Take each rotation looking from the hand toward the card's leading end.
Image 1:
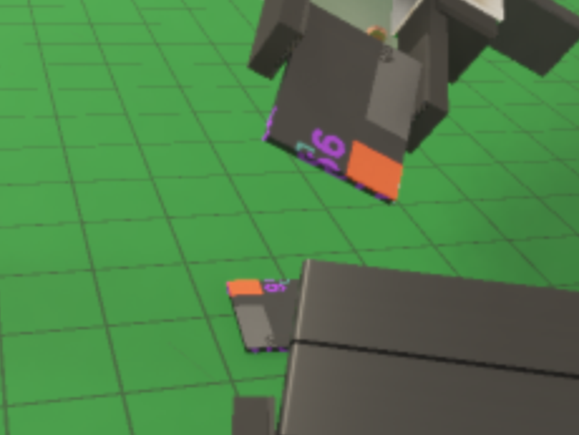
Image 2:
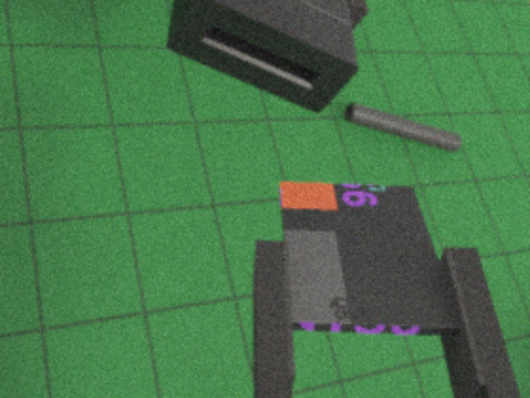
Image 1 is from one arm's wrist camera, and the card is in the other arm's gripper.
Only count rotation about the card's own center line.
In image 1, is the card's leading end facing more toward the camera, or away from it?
Toward
